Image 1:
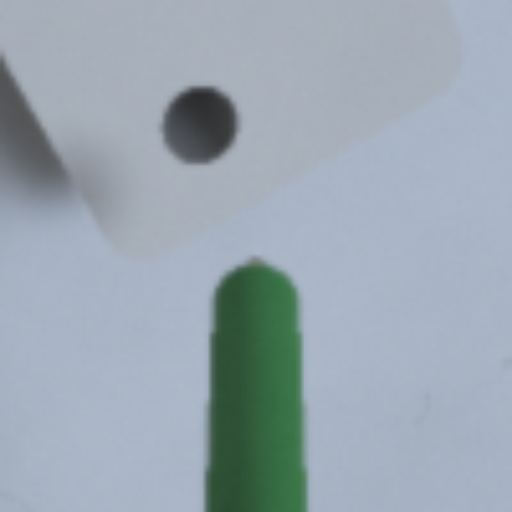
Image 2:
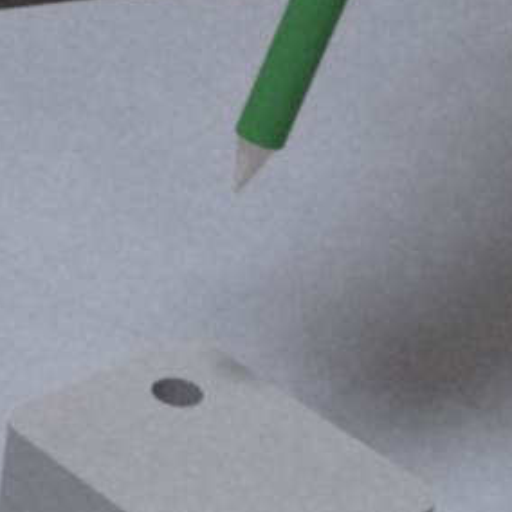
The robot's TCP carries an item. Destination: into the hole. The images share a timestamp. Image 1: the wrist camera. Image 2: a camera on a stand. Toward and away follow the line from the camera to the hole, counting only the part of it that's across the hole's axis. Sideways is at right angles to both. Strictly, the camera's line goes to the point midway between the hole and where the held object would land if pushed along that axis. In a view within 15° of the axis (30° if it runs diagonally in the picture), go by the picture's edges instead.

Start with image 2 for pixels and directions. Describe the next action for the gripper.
Tilt the item's tail end 12° left and 6° towards the camera, pivoting on its leading end. Shift the item 4.1 mm left and 0.9 mm away from the camera. Then push it straight in.
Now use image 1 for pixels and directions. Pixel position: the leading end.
(255, 257)
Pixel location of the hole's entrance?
(200, 126)
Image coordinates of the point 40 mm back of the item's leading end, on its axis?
(255, 459)
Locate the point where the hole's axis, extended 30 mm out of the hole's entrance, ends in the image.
(257, 227)
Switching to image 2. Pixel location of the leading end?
(235, 192)
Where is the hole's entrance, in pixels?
(177, 392)
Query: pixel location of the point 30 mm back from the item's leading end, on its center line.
(303, 34)
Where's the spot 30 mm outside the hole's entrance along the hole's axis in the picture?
(201, 250)
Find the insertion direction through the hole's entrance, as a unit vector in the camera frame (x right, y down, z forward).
[-0.06, 0.84, 0.54]
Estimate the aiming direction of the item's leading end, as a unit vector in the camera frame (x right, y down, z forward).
[-0.29, 0.84, 0.47]
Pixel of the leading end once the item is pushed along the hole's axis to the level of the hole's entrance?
(199, 398)
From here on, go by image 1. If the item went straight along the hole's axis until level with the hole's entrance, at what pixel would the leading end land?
(173, 107)
